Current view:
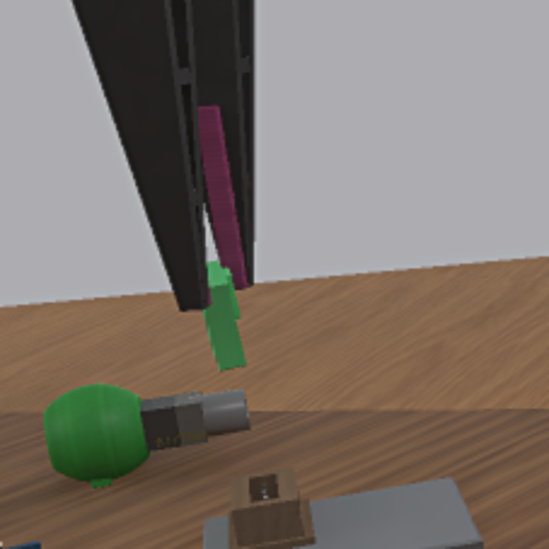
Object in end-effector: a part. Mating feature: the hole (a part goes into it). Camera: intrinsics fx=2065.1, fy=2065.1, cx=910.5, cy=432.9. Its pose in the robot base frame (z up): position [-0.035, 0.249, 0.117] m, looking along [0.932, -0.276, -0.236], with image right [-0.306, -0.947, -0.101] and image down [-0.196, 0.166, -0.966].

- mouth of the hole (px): (263, 487)
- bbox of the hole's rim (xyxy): [249, 473, 279, 503]
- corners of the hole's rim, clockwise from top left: (249, 478), (276, 473), (279, 498), (250, 503)
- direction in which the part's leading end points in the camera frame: [0.12, 0.94, 0.33]
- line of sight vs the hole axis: 77.3°
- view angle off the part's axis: 76.0°
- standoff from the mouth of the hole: 29.9 mm
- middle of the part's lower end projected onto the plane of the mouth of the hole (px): (253, 490)

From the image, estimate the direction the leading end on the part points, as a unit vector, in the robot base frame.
[0.09, -0.05, -0.99]

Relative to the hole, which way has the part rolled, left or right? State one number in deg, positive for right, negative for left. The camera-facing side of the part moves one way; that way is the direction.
4.1

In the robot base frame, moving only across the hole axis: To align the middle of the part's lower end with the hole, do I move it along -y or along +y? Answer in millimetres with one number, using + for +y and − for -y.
-2.2

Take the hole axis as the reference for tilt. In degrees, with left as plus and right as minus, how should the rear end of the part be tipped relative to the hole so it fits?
-3.1°

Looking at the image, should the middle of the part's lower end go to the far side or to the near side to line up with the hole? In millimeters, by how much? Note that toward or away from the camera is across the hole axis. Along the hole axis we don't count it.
Hard to tell from this view: somewhere between 1.0 mm to the near side and 10.0 mm to the far side. A closer look or another angle would help.

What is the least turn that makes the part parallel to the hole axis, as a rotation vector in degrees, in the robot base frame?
[3, 5, 0]

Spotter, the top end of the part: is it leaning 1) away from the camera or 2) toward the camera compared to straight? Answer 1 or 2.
2

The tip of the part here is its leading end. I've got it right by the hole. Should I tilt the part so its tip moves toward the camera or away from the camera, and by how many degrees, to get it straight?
Tip toward the camera, 4.9°

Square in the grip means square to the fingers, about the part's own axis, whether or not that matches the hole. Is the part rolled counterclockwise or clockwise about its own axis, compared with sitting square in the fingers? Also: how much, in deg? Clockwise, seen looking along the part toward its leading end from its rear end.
counterclockwise, 23.8°
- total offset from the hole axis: 2.4 mm
